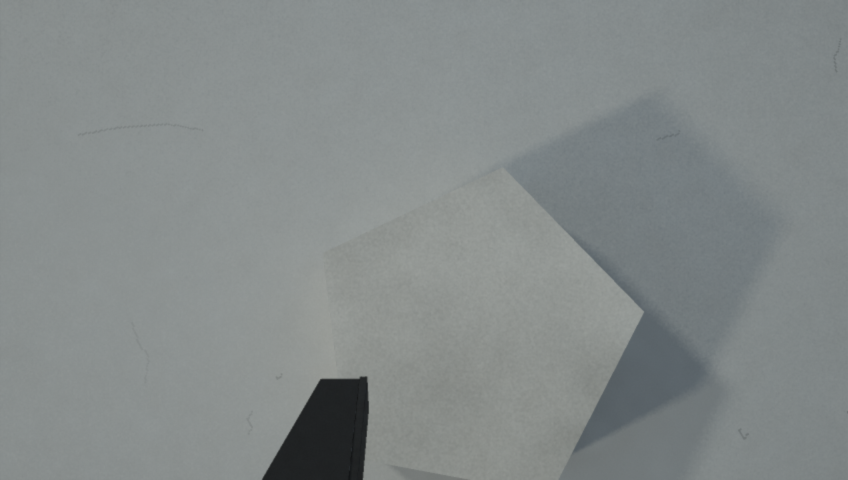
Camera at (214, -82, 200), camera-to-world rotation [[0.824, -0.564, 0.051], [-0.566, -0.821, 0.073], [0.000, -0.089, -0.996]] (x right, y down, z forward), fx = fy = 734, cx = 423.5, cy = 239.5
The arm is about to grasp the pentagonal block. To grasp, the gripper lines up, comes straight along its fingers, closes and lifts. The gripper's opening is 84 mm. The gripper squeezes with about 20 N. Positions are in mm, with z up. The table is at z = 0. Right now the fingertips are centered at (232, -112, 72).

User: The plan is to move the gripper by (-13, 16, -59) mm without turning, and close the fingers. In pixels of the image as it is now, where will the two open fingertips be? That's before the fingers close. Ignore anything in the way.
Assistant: (308, 343) and (640, 345)

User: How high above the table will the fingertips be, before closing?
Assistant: 13 mm

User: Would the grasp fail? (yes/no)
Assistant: no
